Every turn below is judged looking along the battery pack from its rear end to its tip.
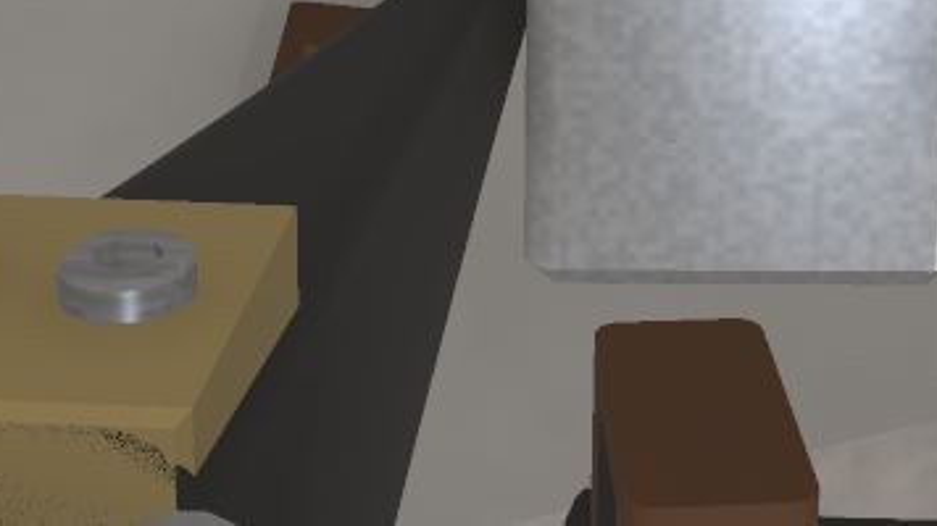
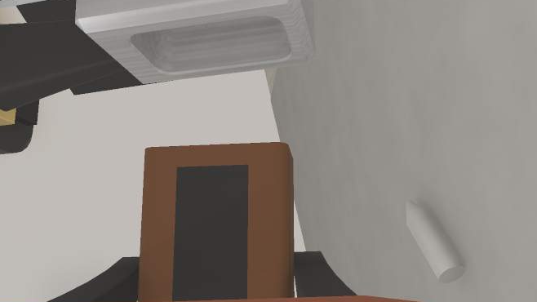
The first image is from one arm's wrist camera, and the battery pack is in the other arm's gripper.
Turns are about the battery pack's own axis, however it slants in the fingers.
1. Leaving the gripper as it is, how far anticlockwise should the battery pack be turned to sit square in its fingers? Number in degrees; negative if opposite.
-8

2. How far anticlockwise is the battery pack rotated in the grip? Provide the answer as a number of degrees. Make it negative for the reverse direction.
8
